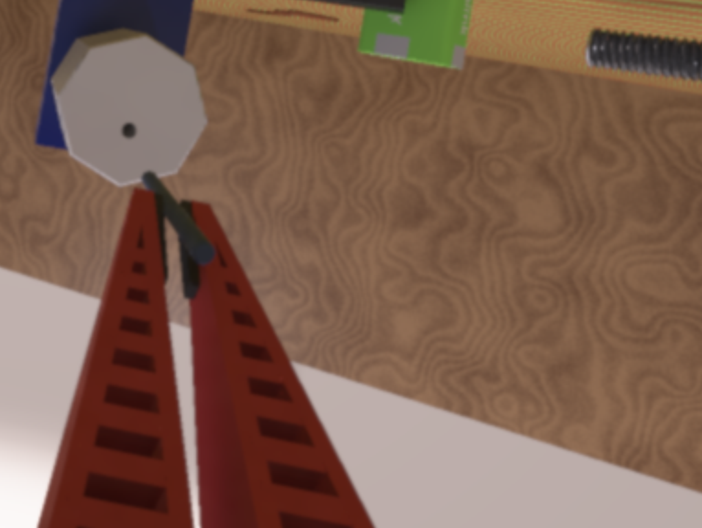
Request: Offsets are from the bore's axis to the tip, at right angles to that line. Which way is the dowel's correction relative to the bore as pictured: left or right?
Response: Right
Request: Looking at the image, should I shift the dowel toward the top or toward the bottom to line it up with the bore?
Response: Shift it toward the top of the image.
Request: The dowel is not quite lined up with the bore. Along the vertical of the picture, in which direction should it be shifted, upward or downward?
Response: Upward
